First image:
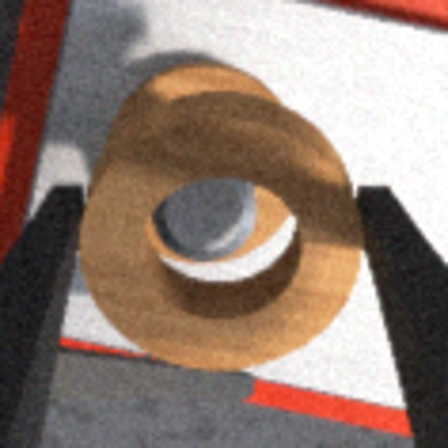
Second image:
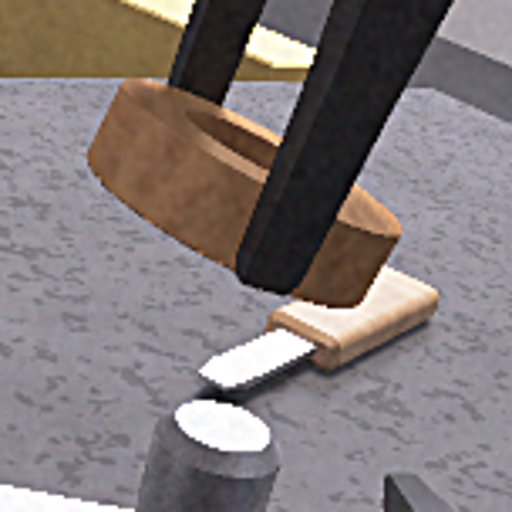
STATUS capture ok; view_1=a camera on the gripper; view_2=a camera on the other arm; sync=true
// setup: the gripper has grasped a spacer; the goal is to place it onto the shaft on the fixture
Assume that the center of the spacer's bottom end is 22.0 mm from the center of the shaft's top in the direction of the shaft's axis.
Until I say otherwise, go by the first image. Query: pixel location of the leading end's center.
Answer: (220, 214)

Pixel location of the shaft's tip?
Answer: (204, 213)

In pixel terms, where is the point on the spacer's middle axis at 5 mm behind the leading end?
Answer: (220, 235)

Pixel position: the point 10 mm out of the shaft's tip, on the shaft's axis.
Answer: (204, 231)

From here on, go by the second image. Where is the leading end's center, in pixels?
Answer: (225, 225)

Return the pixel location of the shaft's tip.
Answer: (223, 425)

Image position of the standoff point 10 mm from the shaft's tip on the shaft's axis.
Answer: (246, 343)

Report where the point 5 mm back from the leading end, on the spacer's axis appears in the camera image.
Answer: (248, 182)

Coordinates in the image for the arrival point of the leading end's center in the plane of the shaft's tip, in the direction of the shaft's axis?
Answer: (176, 413)

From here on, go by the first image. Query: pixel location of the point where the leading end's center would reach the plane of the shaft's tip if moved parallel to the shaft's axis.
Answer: (217, 177)

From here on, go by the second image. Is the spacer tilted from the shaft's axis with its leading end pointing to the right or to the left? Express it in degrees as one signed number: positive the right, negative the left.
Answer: -13

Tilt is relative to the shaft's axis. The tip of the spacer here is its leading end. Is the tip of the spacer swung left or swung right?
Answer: It's swung left.

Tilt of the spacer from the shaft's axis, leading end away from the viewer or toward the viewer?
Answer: Toward

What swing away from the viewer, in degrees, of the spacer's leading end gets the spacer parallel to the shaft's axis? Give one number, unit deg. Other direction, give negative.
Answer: 6

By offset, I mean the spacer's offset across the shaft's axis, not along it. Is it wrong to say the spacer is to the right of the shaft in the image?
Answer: Yes

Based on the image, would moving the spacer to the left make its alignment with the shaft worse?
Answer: Yes

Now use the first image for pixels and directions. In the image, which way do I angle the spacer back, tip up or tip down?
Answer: Tip down

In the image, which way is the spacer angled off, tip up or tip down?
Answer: Tip up
